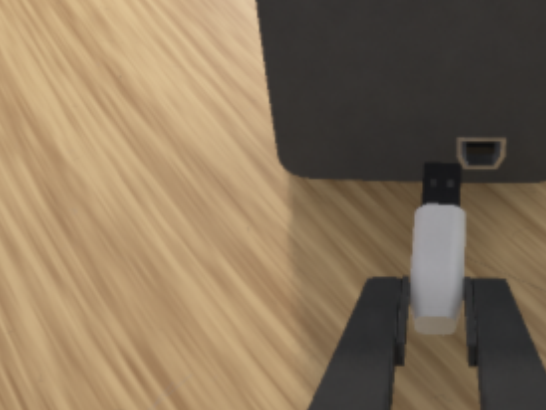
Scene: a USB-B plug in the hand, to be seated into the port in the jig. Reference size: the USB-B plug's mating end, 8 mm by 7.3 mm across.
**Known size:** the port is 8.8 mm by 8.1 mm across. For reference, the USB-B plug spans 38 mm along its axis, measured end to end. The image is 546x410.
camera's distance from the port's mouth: 21.1 cm
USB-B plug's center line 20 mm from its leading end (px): [438, 249]
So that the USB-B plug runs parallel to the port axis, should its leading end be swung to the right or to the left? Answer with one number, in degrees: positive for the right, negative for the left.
-1.7
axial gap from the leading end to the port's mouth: 8.5 mm
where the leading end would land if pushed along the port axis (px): [443, 144]
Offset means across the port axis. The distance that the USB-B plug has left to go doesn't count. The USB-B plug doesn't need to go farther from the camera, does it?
Yes, it does.
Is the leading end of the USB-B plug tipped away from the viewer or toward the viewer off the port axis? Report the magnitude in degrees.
5.5 deg toward
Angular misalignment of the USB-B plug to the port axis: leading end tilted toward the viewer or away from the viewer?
toward
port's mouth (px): [480, 153]
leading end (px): [442, 172]
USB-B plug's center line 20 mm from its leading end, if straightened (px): [441, 244]
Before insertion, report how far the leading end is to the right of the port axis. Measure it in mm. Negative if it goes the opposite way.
-8.4
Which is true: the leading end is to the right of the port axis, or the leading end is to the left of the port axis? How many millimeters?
8.4 mm left
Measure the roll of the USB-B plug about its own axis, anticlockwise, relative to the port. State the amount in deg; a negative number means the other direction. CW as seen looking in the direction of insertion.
0.0
